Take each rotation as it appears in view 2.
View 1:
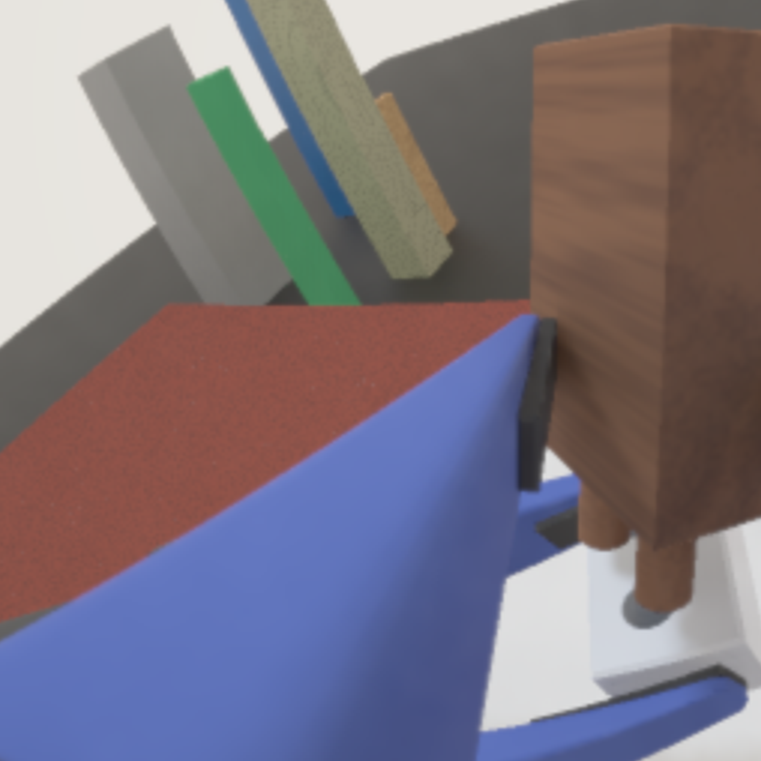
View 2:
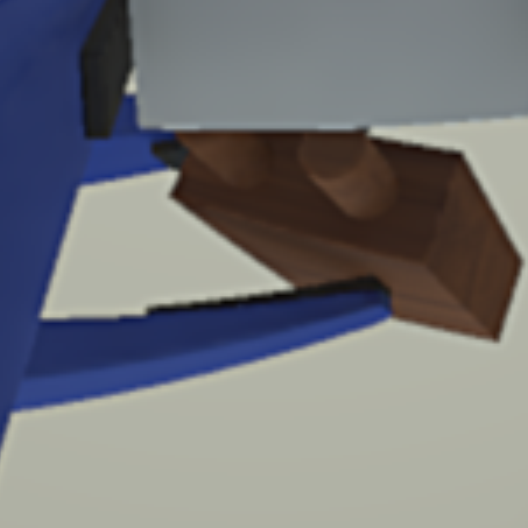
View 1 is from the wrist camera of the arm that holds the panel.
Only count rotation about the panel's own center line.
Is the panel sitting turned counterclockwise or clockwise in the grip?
clockwise
